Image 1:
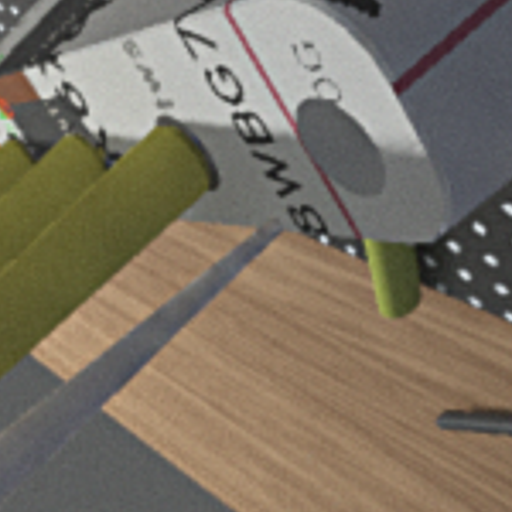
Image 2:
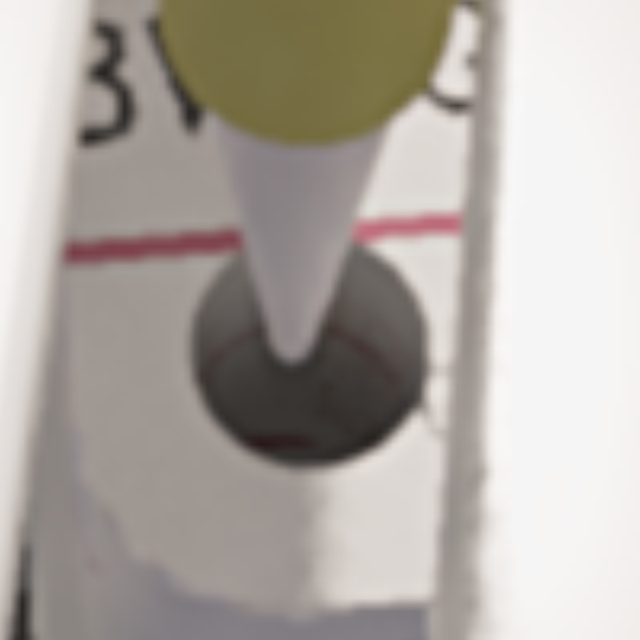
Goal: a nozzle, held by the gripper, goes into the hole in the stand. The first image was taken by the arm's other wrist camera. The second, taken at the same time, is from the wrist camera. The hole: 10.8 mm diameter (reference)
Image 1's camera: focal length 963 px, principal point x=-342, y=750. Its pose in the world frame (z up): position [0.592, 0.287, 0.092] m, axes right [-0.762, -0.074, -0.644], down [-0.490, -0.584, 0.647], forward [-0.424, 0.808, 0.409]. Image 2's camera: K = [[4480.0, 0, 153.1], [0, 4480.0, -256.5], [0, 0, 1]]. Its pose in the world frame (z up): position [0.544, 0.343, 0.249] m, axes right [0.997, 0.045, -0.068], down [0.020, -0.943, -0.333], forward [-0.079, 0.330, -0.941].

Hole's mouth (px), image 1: x=339, y=148
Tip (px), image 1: x=278, y=224
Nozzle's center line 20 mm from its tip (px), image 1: x=88, y=390
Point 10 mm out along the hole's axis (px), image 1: x=235, y=239
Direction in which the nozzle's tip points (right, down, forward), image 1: [0.68, -0.61, -0.41]
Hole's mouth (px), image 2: x=311, y=349
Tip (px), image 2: x=291, y=341
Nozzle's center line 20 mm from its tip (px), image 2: x=297, y=222
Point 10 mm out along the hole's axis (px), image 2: x=319, y=298
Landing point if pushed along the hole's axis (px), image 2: x=286, y=376
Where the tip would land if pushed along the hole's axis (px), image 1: x=353, y=158
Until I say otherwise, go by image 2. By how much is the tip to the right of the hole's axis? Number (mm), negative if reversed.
-1
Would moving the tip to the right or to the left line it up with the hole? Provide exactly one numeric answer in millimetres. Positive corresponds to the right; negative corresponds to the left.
1
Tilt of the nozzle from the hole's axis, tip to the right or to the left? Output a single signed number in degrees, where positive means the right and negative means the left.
1.2
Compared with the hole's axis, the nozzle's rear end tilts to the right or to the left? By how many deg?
Left, 1.2°
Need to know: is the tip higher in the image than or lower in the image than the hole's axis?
Lower
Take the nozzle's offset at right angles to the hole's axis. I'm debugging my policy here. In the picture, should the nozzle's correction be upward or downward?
Upward
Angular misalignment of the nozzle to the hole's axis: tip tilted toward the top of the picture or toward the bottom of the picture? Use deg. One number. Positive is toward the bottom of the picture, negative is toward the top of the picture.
0.9
